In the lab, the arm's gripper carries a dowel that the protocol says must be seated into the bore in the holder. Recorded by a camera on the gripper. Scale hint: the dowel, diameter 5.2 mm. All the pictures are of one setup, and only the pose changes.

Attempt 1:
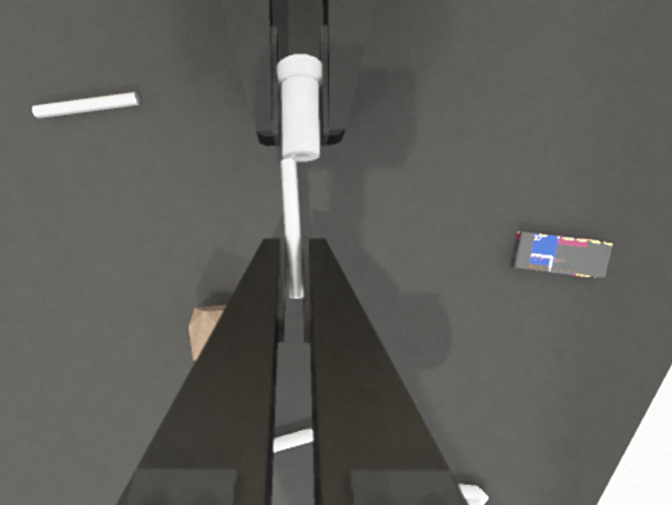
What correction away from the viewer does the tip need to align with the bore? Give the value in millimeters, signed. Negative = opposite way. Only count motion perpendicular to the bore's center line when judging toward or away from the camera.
-0.2
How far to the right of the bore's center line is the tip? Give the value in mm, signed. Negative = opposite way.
-4.3
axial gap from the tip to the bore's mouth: 1.2 mm

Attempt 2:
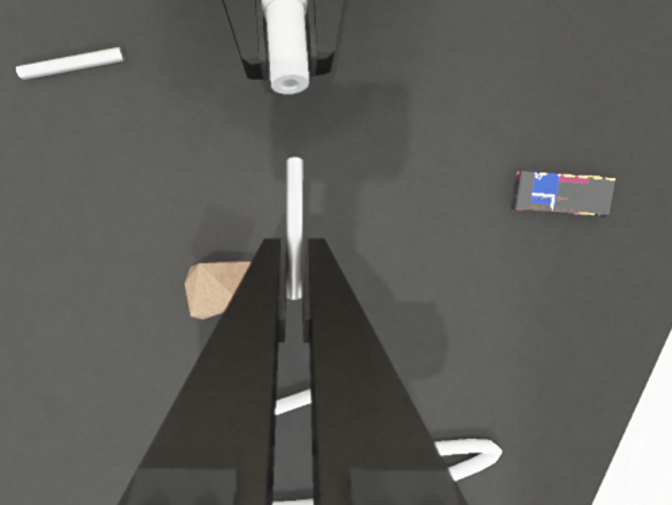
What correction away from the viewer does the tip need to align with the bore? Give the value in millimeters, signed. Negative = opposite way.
-1.4
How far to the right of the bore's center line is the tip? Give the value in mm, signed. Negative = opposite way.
-0.1
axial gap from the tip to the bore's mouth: 23.5 mm
